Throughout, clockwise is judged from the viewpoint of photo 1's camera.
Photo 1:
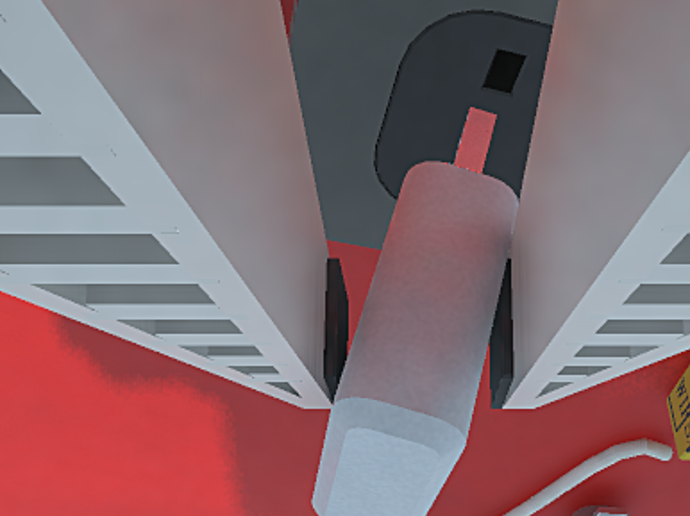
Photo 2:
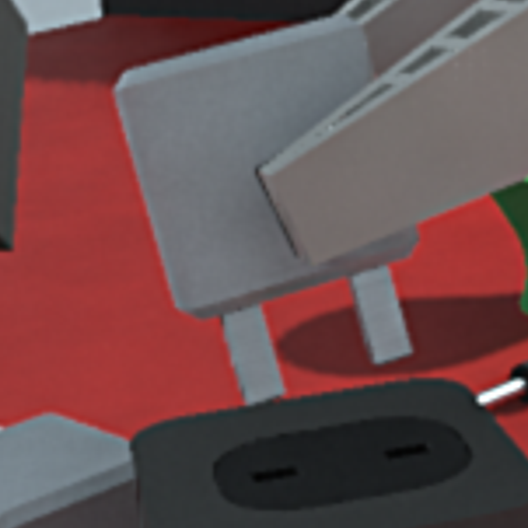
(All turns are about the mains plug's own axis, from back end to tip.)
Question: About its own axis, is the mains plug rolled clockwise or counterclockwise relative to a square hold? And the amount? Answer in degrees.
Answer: 11° clockwise
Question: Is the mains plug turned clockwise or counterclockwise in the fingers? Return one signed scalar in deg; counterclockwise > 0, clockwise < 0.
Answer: -11
